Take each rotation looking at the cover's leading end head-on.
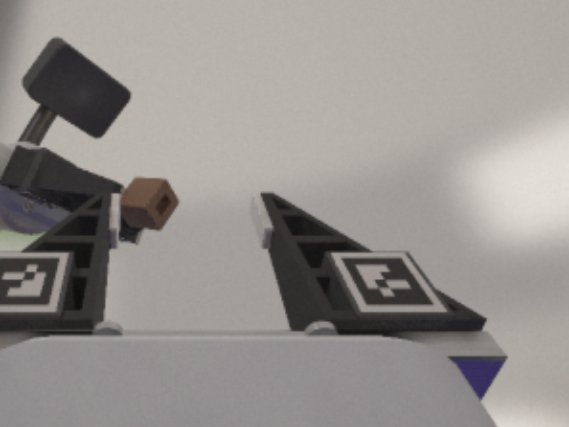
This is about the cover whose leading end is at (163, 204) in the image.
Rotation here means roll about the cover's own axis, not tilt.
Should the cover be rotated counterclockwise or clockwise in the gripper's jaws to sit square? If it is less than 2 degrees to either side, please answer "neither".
Counterclockwise
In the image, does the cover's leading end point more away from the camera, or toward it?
Toward
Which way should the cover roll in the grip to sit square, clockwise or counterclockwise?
Counterclockwise
